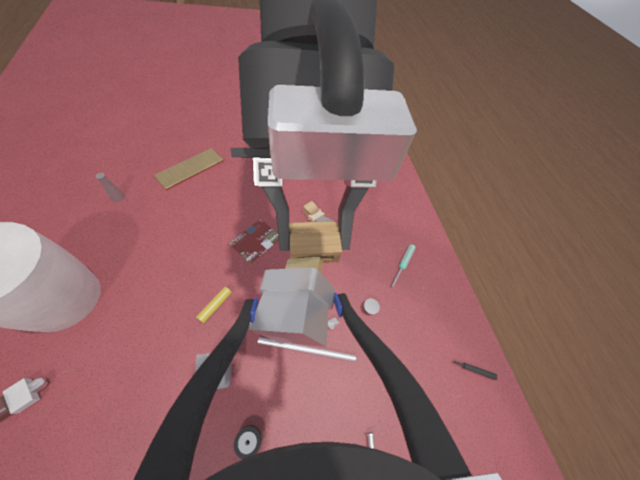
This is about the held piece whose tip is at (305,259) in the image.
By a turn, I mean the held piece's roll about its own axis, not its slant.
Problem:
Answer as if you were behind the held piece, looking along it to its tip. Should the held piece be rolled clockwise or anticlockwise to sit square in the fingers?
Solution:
clockwise
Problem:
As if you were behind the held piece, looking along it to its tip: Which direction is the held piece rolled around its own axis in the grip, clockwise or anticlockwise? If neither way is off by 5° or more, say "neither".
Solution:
anticlockwise
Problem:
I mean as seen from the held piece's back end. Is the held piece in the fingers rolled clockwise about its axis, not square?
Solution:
no
